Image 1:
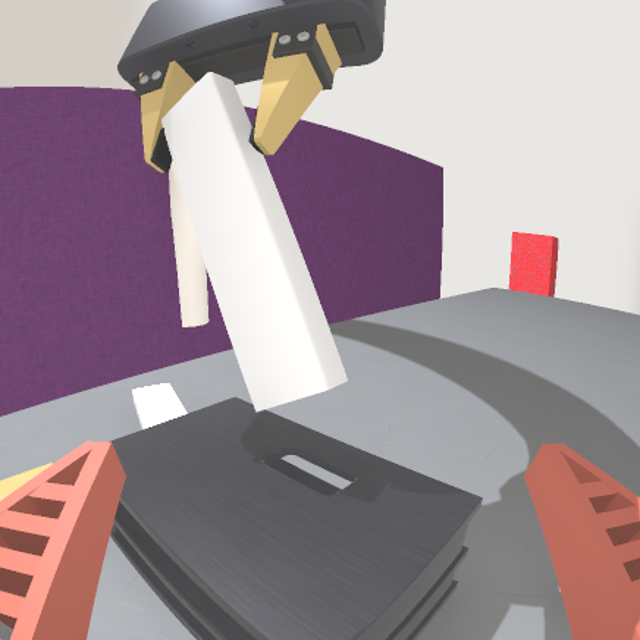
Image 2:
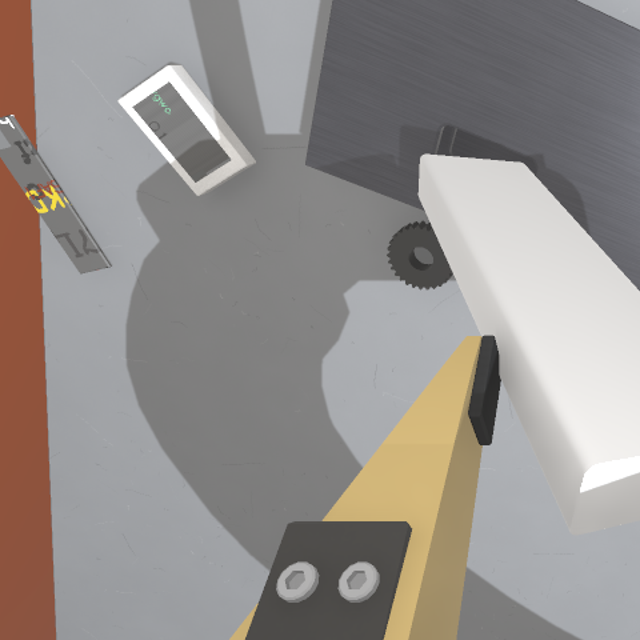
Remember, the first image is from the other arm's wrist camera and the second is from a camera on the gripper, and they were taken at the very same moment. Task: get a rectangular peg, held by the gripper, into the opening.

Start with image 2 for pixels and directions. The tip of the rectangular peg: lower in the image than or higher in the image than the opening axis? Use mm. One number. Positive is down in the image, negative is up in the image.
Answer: -0.3

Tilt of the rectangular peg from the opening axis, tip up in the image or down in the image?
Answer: up

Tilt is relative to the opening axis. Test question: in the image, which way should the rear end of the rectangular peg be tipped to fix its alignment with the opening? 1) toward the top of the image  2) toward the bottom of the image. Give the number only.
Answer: 1

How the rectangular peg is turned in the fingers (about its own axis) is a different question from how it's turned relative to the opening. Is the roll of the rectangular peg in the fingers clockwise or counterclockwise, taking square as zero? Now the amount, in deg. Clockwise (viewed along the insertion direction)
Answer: clockwise, 14°

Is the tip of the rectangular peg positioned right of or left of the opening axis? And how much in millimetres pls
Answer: right, 2.7 mm

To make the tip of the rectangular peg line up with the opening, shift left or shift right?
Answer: left

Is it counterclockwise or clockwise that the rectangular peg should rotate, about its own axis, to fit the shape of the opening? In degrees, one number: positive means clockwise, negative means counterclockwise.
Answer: 11

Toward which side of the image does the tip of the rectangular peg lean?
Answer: Left
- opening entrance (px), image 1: x=308, y=467
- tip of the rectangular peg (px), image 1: x=300, y=397
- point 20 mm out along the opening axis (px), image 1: x=307, y=422
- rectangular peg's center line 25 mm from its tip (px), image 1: x=277, y=332
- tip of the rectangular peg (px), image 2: x=473, y=181
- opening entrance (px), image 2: x=483, y=165
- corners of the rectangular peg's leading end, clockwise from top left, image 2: x=420, y=153, x=526, y=162, x=520, y=206, x=417, y=200
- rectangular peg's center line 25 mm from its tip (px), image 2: x=493, y=210
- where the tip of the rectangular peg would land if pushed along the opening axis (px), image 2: x=490, y=164
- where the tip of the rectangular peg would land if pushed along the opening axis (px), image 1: x=301, y=466

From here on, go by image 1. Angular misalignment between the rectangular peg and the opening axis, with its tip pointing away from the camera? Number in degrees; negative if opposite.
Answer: -19

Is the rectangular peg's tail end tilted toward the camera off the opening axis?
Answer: no

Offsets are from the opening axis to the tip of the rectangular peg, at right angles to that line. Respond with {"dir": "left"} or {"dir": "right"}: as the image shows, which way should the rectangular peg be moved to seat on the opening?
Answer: {"dir": "right"}
